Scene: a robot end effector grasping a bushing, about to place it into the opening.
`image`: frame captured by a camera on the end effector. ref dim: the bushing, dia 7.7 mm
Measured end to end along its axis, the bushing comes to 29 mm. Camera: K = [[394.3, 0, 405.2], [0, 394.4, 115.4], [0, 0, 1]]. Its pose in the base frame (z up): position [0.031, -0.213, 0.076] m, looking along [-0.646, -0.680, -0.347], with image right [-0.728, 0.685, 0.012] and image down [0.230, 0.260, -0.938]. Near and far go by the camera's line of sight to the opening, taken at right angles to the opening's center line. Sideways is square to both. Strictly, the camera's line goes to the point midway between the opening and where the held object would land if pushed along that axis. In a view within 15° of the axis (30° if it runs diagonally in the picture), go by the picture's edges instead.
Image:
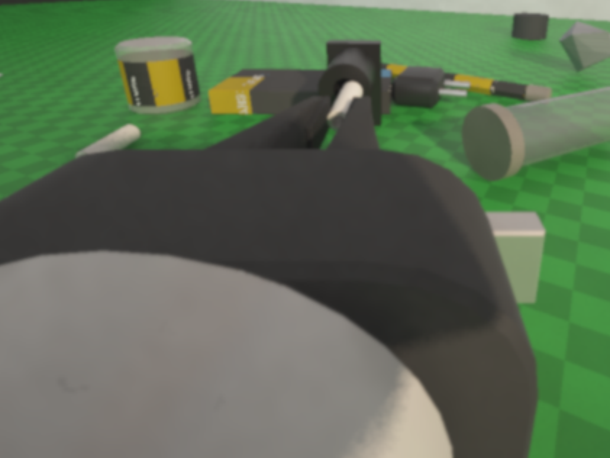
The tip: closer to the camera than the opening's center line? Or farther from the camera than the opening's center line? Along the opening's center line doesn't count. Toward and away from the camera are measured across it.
Closer
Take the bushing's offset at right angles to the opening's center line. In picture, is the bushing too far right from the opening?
Yes
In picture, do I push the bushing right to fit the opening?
No
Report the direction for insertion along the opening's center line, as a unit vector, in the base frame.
[-0.68, -0.74, 0.00]
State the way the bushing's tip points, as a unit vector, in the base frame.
[-0.71, -0.70, 0.06]
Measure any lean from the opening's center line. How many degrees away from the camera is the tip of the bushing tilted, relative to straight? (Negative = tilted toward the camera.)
-4°
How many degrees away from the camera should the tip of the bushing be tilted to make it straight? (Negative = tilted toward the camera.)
4°
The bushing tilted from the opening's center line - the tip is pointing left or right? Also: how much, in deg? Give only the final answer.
1° right
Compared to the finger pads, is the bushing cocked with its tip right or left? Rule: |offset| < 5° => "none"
none
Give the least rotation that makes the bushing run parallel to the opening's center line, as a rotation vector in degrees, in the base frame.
[3, -2, 3]
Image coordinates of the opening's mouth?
(344, 89)
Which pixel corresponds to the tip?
(352, 91)
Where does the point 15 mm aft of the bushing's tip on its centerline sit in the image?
(345, 105)
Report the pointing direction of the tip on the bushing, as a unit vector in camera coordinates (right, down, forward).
[0.04, -0.40, 0.91]
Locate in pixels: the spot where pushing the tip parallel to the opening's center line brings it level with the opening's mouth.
(354, 87)
